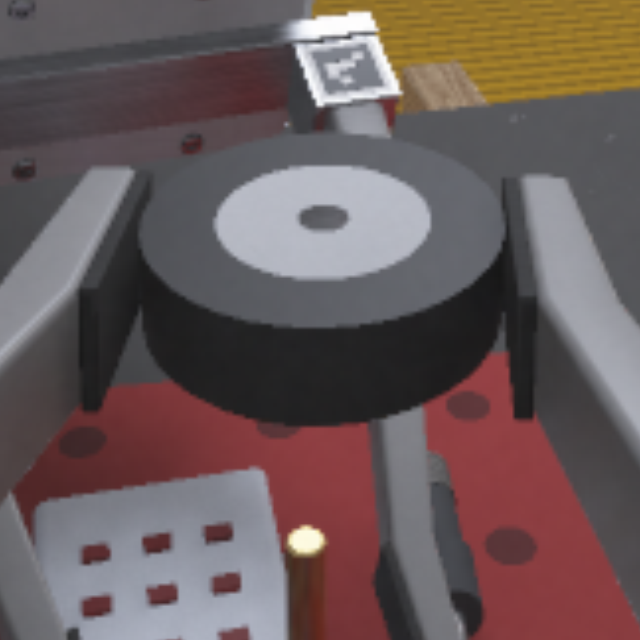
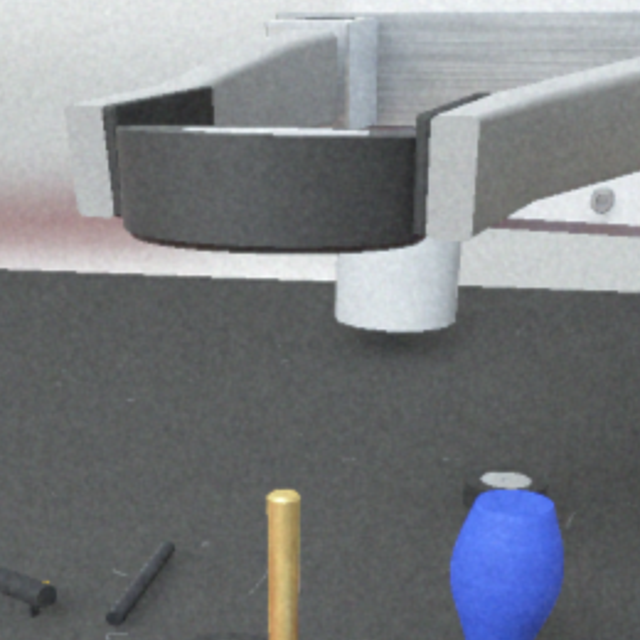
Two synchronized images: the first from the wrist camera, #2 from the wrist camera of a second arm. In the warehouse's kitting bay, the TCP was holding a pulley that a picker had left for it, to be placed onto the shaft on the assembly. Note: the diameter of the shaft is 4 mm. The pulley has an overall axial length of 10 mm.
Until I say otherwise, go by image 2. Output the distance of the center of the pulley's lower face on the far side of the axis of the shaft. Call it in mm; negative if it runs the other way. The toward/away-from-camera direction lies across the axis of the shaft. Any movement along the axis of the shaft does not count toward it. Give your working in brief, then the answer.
Image 2: leading end at [277, 235], shaft at [283, 494]
Image 1: leading end at [323, 313], shaft at [305, 539]
Let g be the gap along the axis, d the offset away from image 2's camera, and s the offset to the right in image 2
s ≈ -0.6 mm
In image 2 it looks 27.8 mm out along the axis: 0.94 g + 0.33 d = 27.8
In image 1 it looks 19.0 mm out along the axis: 0.75 g - 0.63 d - 0.22 s = 19.0
Solving: g = 28.3 mm, d = 3.7 mm
Answer: 3.7
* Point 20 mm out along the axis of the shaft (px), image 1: [305, 368]
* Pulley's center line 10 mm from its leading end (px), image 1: [323, 218]
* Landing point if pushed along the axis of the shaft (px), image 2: [278, 484]
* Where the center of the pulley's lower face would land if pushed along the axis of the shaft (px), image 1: [323, 562]
